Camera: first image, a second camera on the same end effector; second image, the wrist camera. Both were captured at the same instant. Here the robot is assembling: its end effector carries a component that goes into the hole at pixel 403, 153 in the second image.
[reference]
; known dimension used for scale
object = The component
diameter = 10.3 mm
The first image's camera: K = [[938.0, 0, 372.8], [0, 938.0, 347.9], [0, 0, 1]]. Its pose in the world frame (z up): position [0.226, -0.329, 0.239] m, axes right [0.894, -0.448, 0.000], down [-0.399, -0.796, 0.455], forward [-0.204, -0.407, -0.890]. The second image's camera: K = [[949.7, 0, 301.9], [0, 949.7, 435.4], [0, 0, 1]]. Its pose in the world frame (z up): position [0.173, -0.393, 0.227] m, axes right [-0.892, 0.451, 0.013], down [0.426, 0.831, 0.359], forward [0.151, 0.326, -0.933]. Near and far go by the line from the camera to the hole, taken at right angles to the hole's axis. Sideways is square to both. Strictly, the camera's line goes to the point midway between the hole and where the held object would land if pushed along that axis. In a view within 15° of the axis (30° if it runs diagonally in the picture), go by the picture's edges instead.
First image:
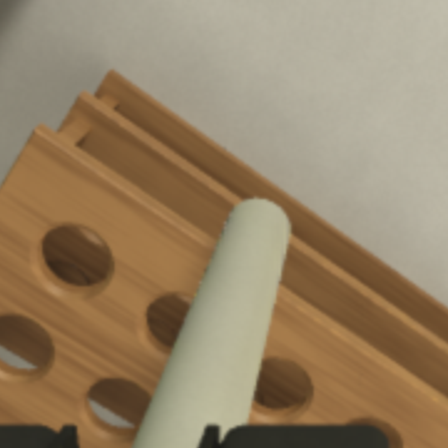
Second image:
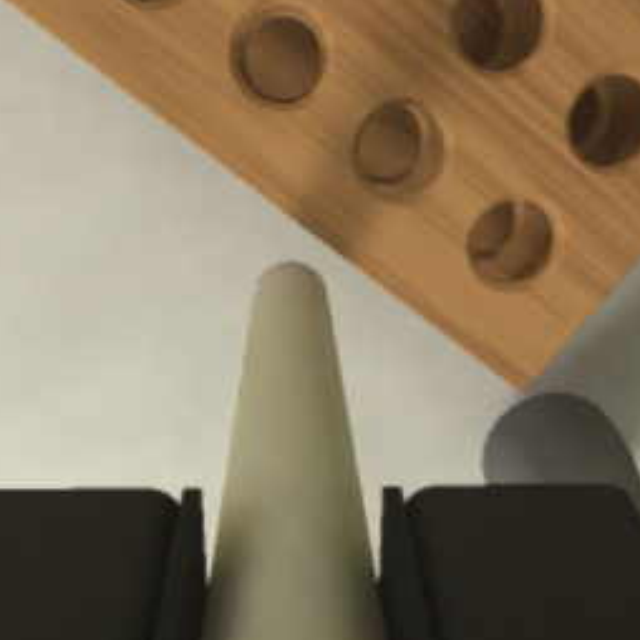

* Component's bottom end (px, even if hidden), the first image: (258, 227)
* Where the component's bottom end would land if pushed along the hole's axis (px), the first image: (260, 223)
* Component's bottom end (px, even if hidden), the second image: (290, 296)
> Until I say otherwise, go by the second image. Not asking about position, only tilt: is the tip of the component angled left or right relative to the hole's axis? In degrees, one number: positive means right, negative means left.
0
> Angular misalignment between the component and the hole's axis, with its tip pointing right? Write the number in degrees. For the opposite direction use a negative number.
0
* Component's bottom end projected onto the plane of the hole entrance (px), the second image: (290, 293)
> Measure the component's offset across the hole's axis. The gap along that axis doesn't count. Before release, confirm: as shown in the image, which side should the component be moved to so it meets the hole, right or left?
Right
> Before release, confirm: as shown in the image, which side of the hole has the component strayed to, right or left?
Left
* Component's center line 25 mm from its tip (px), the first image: (239, 289)
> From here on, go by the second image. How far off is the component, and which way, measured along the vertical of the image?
19 mm toward the bottom
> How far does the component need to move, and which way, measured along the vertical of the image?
19 mm toward the top
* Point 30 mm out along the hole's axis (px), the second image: (435, 176)
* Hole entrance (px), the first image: (176, 328)
